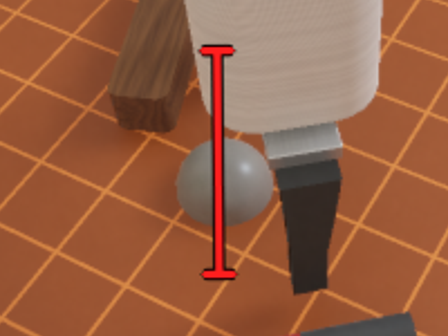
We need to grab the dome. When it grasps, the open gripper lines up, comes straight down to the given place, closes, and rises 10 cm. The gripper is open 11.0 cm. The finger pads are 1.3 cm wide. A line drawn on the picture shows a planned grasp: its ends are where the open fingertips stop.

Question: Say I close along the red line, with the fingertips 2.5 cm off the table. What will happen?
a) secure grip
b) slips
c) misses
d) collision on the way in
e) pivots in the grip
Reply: c
